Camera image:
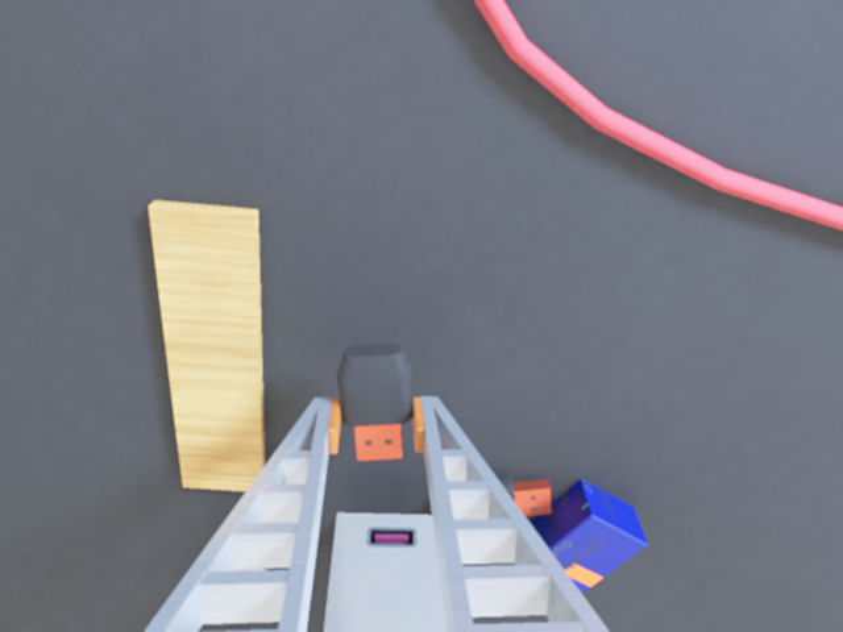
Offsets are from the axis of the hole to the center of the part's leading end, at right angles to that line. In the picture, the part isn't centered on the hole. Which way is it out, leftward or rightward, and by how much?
Leftward, 4.2 mm
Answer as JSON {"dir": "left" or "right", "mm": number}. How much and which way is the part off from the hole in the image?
{"dir": "left", "mm": 4.2}
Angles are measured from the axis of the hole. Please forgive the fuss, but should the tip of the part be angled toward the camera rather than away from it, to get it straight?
No
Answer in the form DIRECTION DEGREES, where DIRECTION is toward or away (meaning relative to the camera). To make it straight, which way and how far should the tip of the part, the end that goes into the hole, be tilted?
away 7
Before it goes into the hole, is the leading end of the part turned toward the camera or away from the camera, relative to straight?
toward
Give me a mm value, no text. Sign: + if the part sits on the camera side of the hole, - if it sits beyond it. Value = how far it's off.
-2.8
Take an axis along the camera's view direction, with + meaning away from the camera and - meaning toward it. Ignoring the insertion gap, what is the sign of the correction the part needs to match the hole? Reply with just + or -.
-
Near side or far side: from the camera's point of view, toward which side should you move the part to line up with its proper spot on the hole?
Near side
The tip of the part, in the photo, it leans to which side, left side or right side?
right
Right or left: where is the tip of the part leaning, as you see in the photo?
right
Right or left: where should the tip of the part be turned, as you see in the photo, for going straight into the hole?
left
